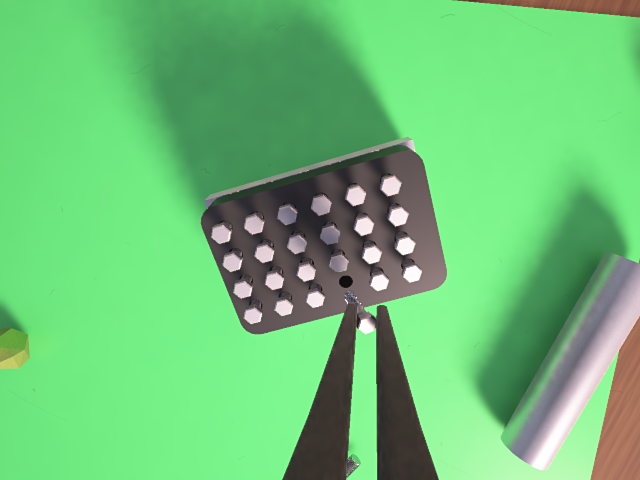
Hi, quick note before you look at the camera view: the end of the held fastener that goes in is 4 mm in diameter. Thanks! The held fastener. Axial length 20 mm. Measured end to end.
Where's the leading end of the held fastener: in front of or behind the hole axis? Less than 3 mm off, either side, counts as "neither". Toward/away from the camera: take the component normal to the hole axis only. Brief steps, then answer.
Leading end at [349, 295], hole at [345, 281]
Gap along the axis ≈ 6.8 mm
Pushed straight in, it lands at [347, 287]
Its miss has a component of 5.6 px away from the viewer
Scale that way ≈ 2.4 px/mm
Offset = 5.6 / 2.4 = 2.3 mm
Answer: neither
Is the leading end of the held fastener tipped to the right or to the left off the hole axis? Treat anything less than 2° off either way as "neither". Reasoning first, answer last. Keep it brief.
Leading end at [349, 295]
20 mm back along its center line: [367, 324]
If it were straight, that would be at [352, 323]
The difference has a component of 14.7 px to the right
At about 3.11 px/mm, that's 14.7 / 3.11 = 4.7 mm
Its back end leans asin(4.7 / 20) = 14° that way, so its leading end points to the left
Answer: left
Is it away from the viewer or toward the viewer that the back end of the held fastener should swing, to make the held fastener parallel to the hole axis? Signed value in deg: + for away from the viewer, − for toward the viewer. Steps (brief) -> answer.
Leading end at [349, 295]
20 mm back along its center line: [367, 324]
If it were straight, that would be at [352, 323]
The difference has a component of 3.7 px away from the viewer
At about 2.71 px/mm, that's 3.7 / 2.71 = 1.4 mm
Its back end leans asin(1.4 / 20) = 4° that way, so its leading end points toward the viewer
Answer: -4
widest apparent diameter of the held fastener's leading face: 11 px
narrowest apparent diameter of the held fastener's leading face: 9 px
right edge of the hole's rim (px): [352, 280]
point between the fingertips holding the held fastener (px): [366, 315]
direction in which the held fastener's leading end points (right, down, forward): [-0.24, -0.36, 0.90]
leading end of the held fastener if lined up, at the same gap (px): [346, 289]
